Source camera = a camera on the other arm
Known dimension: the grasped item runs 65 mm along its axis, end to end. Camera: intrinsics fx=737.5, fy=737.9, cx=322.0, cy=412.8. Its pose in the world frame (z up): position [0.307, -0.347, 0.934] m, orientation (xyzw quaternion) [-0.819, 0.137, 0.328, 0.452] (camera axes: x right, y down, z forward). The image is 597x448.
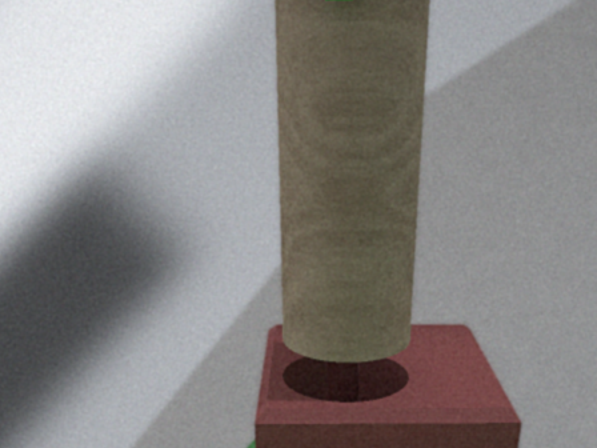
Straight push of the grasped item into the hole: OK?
Yes. It's lined up and straight, so guide it straight in.
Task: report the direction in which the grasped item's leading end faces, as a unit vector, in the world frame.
[-0.65, -0.12, -0.75]
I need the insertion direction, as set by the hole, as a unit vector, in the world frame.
[-0.65, -0.12, -0.75]
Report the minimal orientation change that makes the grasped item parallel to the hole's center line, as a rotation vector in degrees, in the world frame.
[0, 0, 0]
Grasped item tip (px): (346, 337)
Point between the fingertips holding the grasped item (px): (335, 4)
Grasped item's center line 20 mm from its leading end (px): (348, 220)
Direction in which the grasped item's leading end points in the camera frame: [0.00, 0.89, 0.45]
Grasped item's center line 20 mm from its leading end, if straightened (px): (348, 220)
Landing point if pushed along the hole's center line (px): (345, 374)
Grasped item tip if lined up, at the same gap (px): (346, 337)
